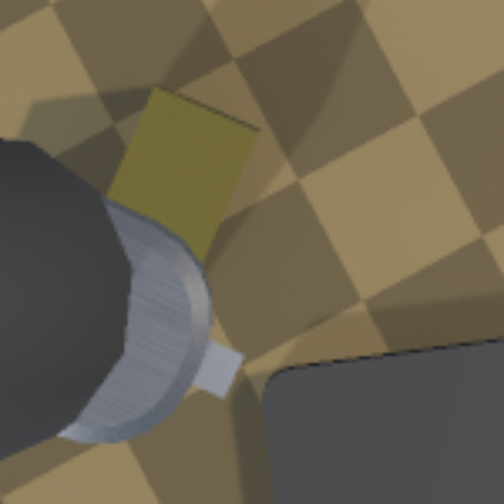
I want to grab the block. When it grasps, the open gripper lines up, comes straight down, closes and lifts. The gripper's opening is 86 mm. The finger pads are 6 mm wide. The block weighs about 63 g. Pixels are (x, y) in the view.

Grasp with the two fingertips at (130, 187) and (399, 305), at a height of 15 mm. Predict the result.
A finger hits the block on the way in.
